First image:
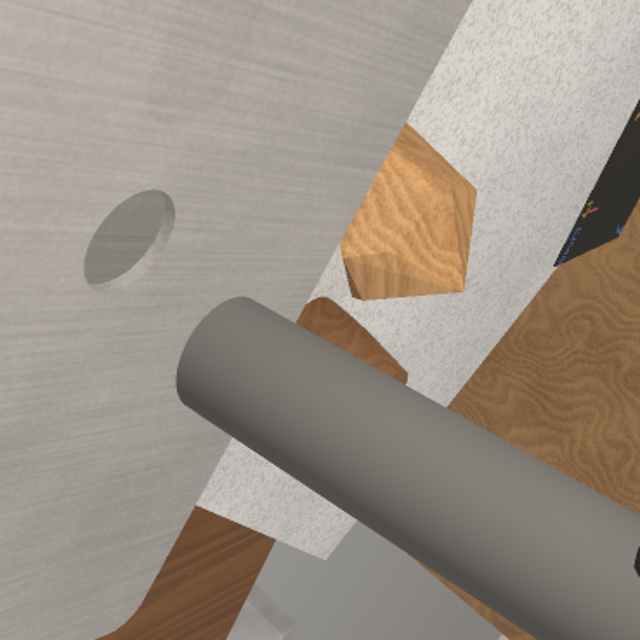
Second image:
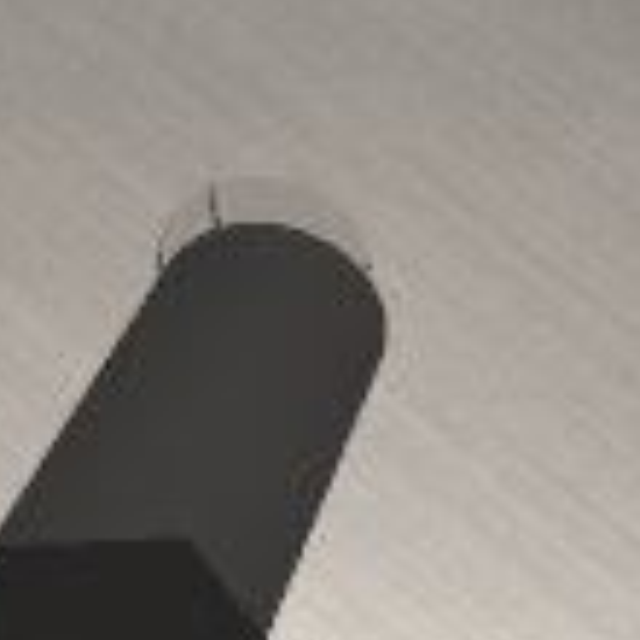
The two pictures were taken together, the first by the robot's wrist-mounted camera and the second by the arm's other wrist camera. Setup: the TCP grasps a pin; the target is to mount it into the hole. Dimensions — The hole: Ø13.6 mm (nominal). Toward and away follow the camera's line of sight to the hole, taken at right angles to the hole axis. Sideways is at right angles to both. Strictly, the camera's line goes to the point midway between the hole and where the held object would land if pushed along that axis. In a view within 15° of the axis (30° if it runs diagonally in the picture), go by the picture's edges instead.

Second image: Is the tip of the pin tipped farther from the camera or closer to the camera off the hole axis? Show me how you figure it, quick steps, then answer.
Tip at [267, 318]
20 mm back along its center line: [189, 467]
If it were straight, that would be at [209, 418]
The difference has a component of 54.2 px farther from the camera
At about 16.66 px/mm, that's 54.2 / 16.66 = 3.3 mm
Its tail end leans asin(3.3 / 20) = 9° that way, so its tip points closer to the camera
So: Closer
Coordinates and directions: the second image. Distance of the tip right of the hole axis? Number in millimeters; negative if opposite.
1.8
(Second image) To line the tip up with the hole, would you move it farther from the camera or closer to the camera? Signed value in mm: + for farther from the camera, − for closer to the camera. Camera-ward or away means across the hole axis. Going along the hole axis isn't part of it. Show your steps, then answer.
The second image: tip at [267, 318], hole at [261, 269]
The first image: tip at [221, 353], hole at [130, 241]
Let g be the gap along the axis, d the offset away from the second image's camera, and s the offset to the right in the second image
s ≈ 1.8 mm
In the second image it looks 2.6 mm out along the axis: 0.3 g + 0.95 d - 0.02 s = 2.6
In the first image it looks 14.8 mm out along the axis: 0.84 g - 0.33 d - 0.44 s = 14.8
Solving: g = 17.5 mm, d = -2.7 mm
So: 2.7
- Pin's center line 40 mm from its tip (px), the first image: [560, 561]
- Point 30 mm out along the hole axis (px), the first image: [328, 397]
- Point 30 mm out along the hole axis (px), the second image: [179, 399]
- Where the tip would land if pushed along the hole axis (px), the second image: [307, 249]
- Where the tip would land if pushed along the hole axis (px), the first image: [113, 265]
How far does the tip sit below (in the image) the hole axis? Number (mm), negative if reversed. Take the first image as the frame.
3.3
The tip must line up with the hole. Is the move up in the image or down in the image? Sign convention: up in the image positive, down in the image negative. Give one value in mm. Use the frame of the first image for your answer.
3.3
